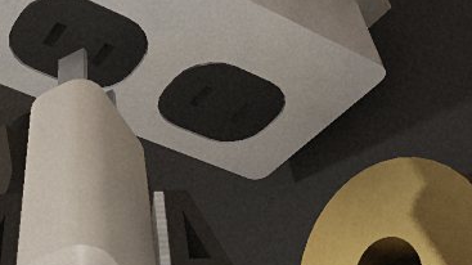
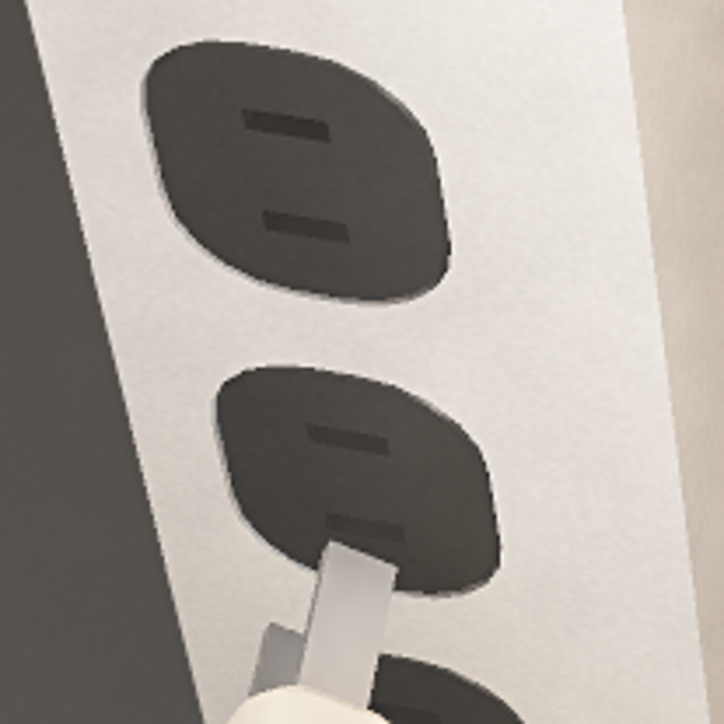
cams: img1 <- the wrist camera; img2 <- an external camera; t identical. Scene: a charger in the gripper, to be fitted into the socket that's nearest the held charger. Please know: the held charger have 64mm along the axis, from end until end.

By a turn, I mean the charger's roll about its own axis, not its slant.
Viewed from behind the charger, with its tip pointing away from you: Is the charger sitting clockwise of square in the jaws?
no
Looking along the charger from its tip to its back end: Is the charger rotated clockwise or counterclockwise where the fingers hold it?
clockwise
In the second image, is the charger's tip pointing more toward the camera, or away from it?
away
